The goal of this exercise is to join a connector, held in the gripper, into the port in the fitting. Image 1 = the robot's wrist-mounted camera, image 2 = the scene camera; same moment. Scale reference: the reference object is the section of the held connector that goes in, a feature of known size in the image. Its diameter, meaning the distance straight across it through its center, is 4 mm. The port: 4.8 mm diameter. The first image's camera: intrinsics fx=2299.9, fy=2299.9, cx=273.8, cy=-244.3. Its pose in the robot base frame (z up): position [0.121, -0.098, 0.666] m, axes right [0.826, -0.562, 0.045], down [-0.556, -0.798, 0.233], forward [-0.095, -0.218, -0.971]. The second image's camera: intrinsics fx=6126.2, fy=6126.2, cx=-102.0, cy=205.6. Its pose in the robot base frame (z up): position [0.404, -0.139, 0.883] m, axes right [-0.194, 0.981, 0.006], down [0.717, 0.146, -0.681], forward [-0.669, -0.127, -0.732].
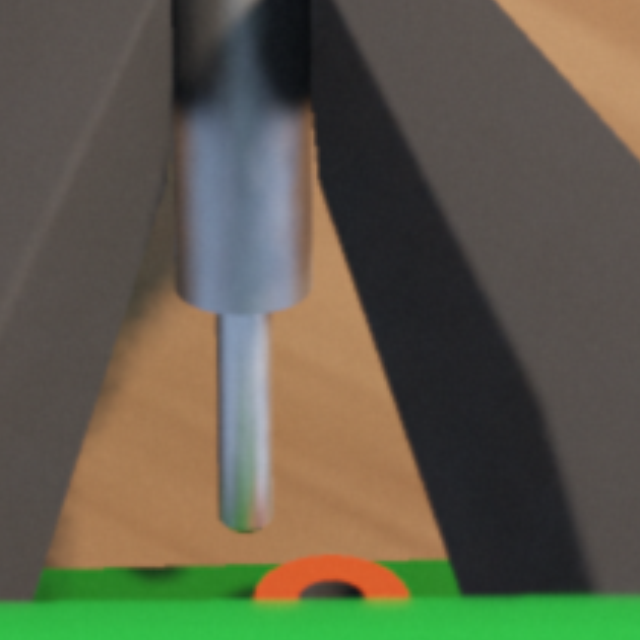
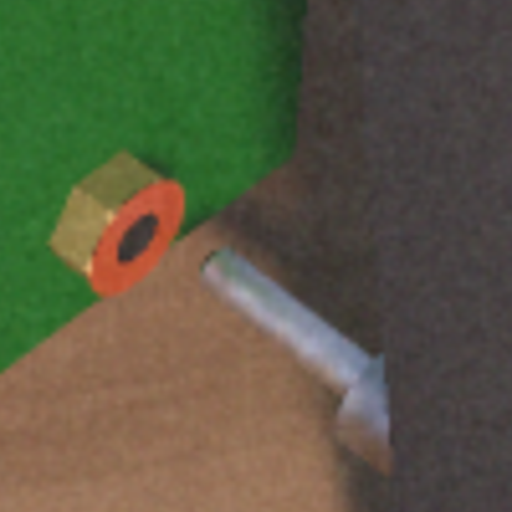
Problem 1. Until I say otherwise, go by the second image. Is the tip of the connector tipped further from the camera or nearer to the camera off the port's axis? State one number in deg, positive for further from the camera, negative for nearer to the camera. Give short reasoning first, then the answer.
If it were straight, the connector would be seen about 64° from end-on
It's seen about 66° from end-on
Its tail end leans 66 - 64 = 2° further from the camera, so its tip points nearer to the camera
Answer: -2
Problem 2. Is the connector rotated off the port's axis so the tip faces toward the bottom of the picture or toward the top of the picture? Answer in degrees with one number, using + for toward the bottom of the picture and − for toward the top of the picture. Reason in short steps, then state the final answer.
Tip at (210, 264)
10 mm back along its center line: (301, 334)
If it were straight, that would be at (301, 330)
The difference has a component of 3.1 px toward the bottom of the picture
At about 12.55 px/mm, that's 3.1 / 12.55 = 0.2 mm
Its tail end leans asin(0.2 / 10) = 1° that way, so its tip points toward the top of the picture
Answer: -1
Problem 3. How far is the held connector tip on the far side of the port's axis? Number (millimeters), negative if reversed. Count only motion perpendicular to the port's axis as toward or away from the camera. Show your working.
The second image: tip at (210, 264), port at (137, 238)
The first image: tip at (245, 523), port at (332, 599)
Let g be the gap along the axis, d the offset away from the second image's camera, and s the offset downward in the second image
s ≈ -1.8 mm
In the second image it looks 6.0 mm out along the axis: 0.89 g + 0.45 d = 6.0
In the first image it looks -6.2 mm across the axis (right is positive): -0.63 d + 0.78 s = -6.2
Solving: g = 2.9 mm, d = 7.6 mm
Answer: 7.6
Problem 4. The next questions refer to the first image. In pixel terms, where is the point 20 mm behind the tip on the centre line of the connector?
(243, 259)
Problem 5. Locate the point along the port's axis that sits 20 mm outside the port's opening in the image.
(334, 337)
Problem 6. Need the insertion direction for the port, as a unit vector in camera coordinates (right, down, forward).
[0.00, 0.97, 0.23]
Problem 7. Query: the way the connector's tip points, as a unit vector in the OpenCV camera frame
[0.01, 0.98, 0.18]
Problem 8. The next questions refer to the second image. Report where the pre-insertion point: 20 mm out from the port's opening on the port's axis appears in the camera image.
(321, 373)
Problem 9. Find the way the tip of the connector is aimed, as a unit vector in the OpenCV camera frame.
[-0.70, -0.56, 0.44]
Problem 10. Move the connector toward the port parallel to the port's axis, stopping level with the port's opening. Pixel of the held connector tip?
(184, 245)
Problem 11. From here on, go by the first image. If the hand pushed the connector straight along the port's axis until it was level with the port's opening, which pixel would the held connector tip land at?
(245, 558)
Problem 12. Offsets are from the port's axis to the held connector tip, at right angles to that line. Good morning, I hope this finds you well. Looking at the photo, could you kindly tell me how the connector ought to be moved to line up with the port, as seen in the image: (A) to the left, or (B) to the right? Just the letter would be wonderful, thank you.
B
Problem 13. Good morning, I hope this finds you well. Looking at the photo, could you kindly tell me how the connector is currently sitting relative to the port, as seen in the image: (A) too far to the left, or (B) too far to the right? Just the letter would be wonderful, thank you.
A
